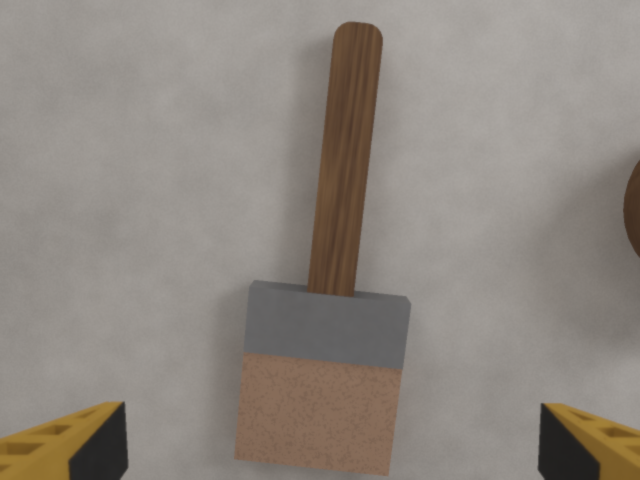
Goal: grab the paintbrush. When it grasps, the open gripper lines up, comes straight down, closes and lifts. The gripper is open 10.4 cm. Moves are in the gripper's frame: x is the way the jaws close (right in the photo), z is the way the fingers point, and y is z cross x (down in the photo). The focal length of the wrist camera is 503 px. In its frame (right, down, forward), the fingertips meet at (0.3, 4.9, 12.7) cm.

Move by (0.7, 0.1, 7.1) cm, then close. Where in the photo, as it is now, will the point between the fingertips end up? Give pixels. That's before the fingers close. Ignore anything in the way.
(347, 346)

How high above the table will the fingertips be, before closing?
0.9 cm

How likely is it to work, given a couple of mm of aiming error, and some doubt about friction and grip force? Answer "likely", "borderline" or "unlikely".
likely

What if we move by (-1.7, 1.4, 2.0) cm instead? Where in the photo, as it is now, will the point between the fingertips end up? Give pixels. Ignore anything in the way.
(274, 445)

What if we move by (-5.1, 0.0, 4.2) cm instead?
(181, 371)

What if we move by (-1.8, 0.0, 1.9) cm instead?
(270, 402)

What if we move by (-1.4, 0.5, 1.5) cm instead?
(282, 425)

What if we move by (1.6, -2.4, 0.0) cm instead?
(395, 341)

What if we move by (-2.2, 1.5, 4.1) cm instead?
(266, 416)

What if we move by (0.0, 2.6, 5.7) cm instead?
(331, 424)

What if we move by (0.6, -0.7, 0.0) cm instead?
(355, 410)
